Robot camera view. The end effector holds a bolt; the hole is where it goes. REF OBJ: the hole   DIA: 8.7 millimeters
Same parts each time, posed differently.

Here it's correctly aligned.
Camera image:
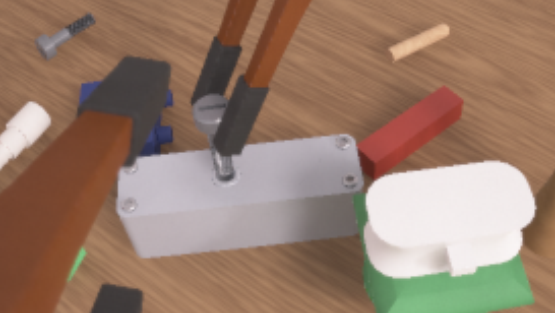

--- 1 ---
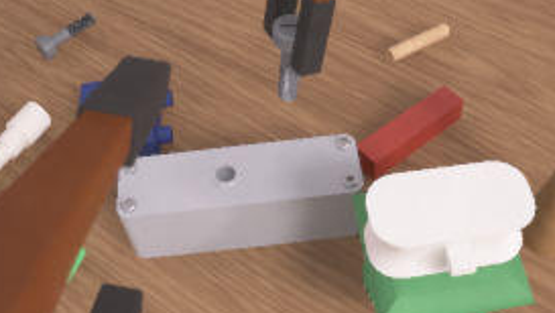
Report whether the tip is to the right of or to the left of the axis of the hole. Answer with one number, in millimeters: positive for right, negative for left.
30.1
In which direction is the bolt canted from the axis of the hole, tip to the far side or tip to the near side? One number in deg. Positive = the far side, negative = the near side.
2
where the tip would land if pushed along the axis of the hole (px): [290, 135]

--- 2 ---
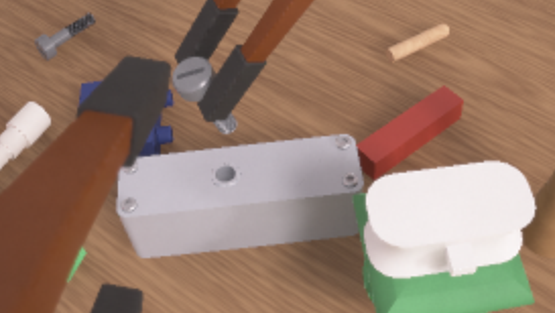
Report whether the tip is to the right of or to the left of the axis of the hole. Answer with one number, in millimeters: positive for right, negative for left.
4.8
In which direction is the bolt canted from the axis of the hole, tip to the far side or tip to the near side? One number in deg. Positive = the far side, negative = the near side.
8
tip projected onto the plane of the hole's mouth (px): [236, 169]

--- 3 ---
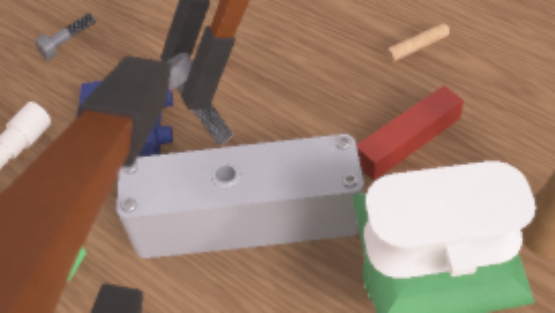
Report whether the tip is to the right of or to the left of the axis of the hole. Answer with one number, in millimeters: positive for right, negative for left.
2.7
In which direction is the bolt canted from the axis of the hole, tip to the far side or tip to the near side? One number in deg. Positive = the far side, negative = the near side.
-26
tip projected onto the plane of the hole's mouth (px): [231, 171]

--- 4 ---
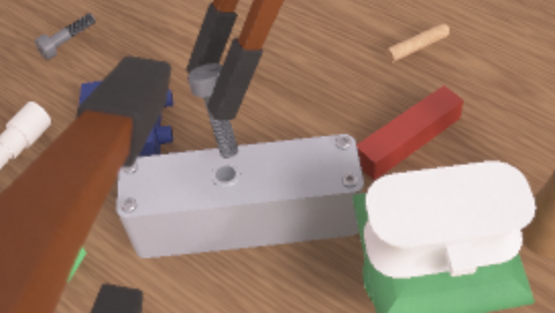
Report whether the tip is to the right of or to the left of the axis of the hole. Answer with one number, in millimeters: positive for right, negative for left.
3.5
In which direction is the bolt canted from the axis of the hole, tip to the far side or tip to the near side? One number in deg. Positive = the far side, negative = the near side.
-19
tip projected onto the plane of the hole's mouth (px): [233, 171]

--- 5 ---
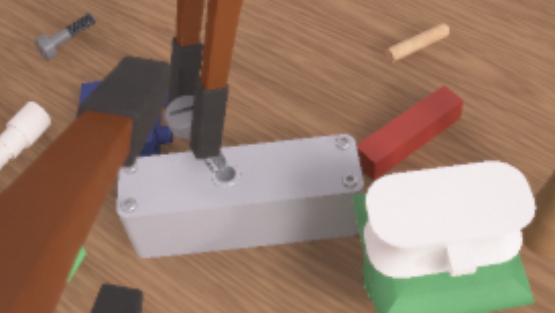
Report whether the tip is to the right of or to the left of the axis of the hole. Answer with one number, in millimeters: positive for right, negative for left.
-2.3
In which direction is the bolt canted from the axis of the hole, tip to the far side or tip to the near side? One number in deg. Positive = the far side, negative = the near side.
3
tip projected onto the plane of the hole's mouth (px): [221, 181]

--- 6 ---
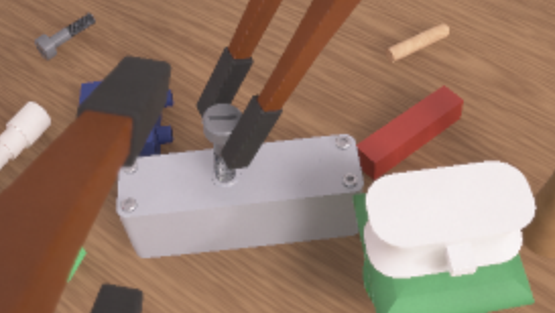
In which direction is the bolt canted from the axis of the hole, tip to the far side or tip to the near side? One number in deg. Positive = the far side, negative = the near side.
5
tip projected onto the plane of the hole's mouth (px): [225, 179]

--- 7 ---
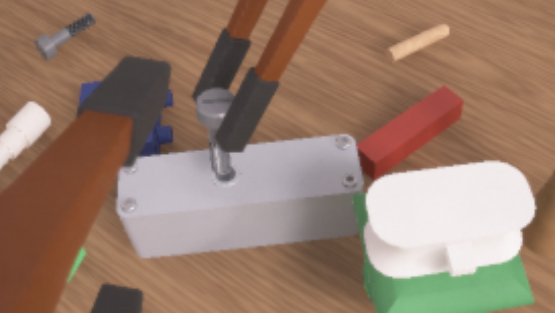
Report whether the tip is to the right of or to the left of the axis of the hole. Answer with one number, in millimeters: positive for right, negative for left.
-1.2
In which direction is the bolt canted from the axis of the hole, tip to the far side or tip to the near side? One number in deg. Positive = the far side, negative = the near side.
-1
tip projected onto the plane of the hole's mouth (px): [224, 184]
